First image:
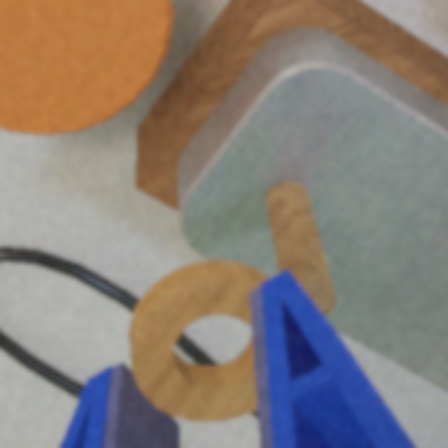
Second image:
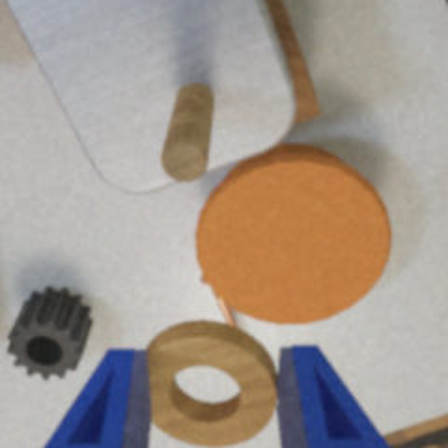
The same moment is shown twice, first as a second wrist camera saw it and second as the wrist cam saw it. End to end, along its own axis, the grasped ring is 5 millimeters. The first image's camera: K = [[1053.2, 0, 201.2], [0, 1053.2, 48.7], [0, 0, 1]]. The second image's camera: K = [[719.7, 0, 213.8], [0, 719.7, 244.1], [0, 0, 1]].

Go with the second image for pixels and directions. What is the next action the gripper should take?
Tilt the grasped ring's tail end 5° right, pivoting on its leading end. Move the grasped ring 0.8 cm left and 2.2 cm to the near side. Then guide it straight on.
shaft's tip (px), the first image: (310, 303)
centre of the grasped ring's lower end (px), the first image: (211, 330)
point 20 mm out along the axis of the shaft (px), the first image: (330, 391)
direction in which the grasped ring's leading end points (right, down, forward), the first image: [-0.12, -0.33, 0.93]
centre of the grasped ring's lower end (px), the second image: (209, 375)
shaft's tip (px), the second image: (184, 161)
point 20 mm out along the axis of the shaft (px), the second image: (173, 217)
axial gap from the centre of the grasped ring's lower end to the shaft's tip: 2.7 cm
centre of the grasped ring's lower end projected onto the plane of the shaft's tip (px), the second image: (215, 278)
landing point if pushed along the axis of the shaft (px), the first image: (202, 216)
